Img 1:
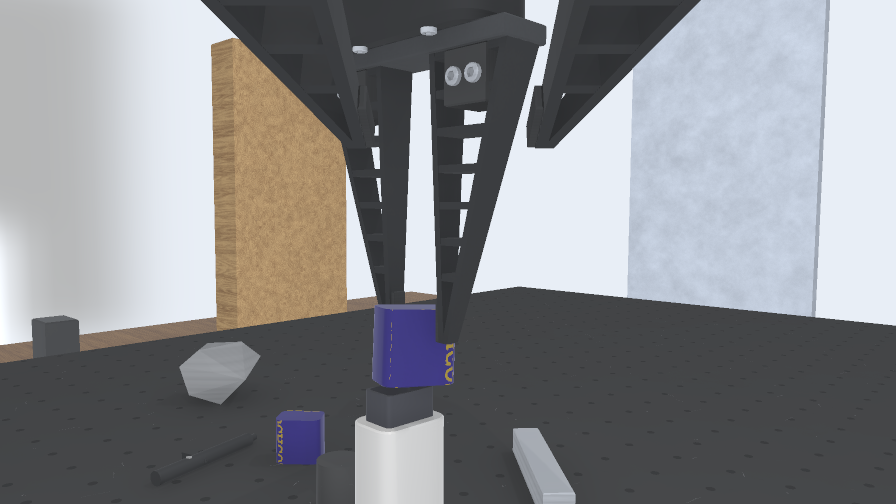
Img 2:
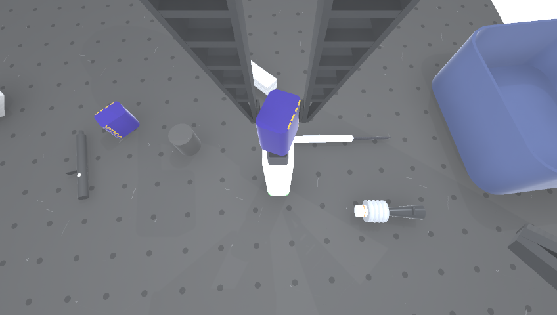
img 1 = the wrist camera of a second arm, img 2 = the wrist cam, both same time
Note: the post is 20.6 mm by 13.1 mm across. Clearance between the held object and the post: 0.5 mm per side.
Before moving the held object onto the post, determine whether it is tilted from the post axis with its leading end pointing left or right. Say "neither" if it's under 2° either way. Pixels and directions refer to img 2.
neither
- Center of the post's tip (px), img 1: (400, 387)
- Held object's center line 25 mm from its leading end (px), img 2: (278, 110)
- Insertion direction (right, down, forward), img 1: [-0.01, 1.00, 0.07]
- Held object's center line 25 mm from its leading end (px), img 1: (415, 307)
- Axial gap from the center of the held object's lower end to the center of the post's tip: 1.4 mm
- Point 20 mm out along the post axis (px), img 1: (400, 328)
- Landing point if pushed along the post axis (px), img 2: (279, 136)
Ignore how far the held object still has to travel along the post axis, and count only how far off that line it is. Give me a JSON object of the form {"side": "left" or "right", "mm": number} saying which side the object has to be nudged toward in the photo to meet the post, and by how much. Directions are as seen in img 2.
{"side": "left", "mm": 1.1}
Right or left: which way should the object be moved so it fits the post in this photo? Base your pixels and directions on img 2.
left
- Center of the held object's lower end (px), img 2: (279, 135)
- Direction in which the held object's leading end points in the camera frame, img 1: [-0.04, 1.00, 0.01]
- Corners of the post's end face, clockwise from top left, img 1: (363, 389), (410, 378), (435, 385), (388, 397)
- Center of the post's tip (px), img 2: (277, 143)
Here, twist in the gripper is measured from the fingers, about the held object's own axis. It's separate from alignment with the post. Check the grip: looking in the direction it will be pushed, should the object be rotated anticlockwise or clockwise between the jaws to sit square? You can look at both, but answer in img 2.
It should be rotated anticlockwise between the jaws.
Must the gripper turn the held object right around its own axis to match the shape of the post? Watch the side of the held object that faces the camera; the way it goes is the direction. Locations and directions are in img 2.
Yes
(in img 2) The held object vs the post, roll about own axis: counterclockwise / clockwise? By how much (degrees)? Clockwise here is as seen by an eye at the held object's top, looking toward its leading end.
Clockwise, 21°
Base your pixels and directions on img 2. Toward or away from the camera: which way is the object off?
Away from the camera
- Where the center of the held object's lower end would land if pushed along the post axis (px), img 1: (412, 385)
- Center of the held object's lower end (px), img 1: (412, 381)
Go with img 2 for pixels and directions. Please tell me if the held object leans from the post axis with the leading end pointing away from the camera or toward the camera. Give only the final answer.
Toward
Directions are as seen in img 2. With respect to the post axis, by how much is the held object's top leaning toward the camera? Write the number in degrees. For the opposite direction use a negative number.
-4
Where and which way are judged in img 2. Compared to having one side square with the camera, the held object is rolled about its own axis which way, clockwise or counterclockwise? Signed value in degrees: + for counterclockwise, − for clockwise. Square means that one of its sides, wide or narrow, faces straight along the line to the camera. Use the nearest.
-23
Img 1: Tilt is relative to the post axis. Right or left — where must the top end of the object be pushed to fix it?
It must be pushed to the left.
